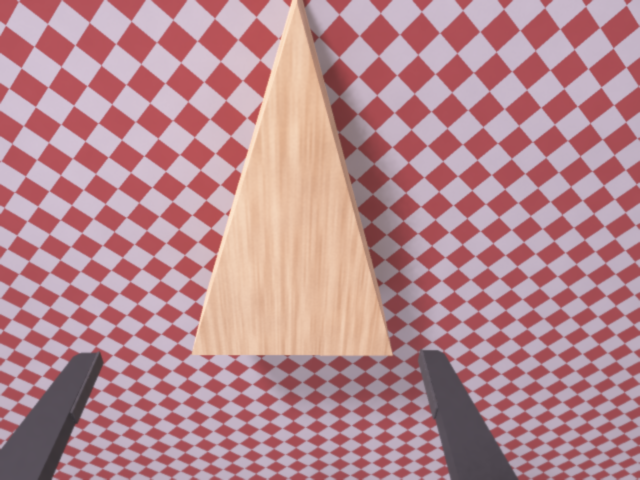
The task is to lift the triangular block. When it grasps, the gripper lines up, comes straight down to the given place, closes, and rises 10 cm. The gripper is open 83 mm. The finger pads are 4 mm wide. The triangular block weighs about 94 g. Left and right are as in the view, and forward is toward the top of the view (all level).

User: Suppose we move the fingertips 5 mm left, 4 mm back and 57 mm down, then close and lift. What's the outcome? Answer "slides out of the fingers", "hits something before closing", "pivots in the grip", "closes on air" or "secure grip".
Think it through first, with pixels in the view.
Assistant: Open fingertips: (143, 242) and (372, 243)
Their height above the table: 14 mm
Way in: clear.
The fingers overlap it by 21 mm from their tips.
Width at the pads: 53 mm
Once gripped, the pads press on it about 15° from head-on.
Weight: about 94 g
Center of mass: (294, 240), 4 mm horizontally from the middle of where it's gripped
The pads can hold that.
Answer: secure grip

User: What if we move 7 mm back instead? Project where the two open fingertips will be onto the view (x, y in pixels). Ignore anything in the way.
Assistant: (108, 374) and (415, 372)

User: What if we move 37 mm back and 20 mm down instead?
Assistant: (150, 386) and (394, 383)

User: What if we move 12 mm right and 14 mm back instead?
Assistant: (158, 390) and (455, 387)

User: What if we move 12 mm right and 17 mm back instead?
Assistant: (159, 396) and (452, 393)

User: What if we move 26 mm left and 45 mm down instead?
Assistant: (67, 256) and (316, 256)

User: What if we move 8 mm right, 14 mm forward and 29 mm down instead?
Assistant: (150, 248) and (430, 248)
